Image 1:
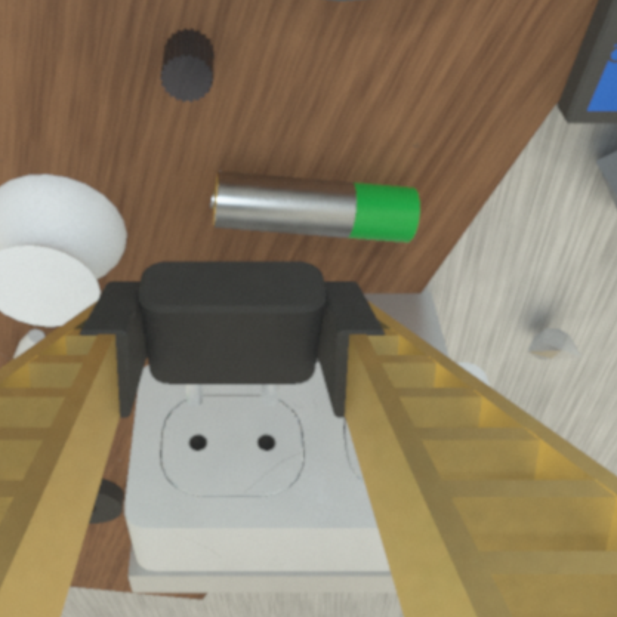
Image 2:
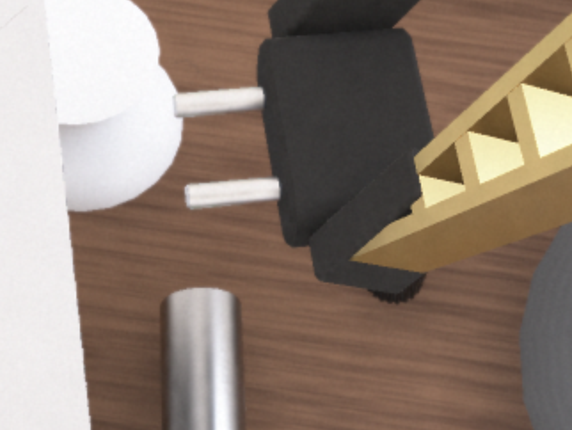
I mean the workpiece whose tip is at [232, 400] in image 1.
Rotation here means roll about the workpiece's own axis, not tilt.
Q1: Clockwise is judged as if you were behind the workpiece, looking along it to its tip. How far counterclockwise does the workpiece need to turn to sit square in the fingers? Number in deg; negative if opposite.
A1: 0
